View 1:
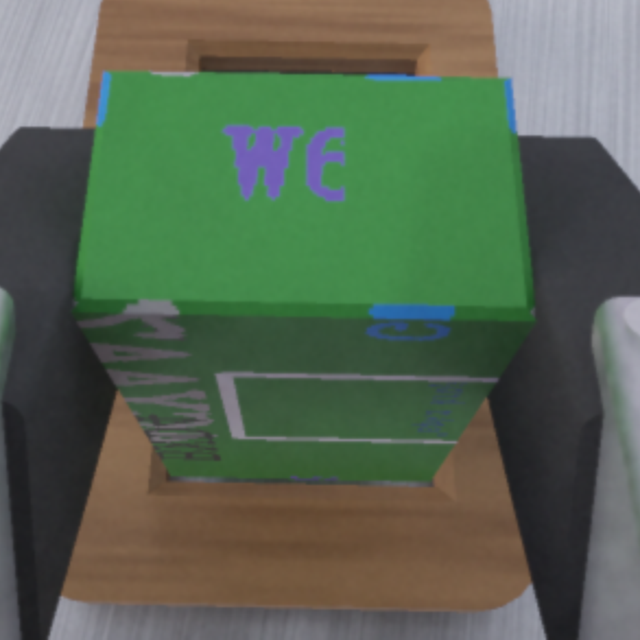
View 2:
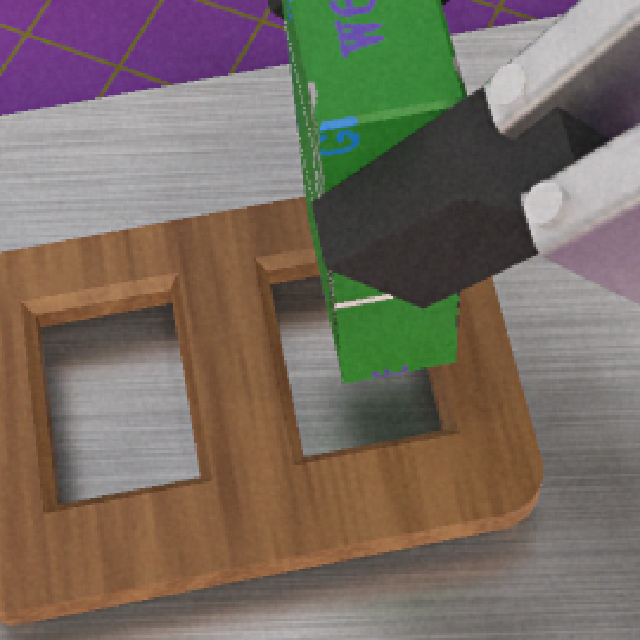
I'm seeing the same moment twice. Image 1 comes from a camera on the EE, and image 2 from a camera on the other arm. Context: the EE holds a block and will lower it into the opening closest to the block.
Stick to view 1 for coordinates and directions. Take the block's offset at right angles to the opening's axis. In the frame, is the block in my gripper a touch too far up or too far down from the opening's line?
down
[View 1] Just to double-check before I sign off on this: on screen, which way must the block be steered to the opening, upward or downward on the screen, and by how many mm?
Upward, 5 mm
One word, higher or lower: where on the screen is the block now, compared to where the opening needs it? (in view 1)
lower
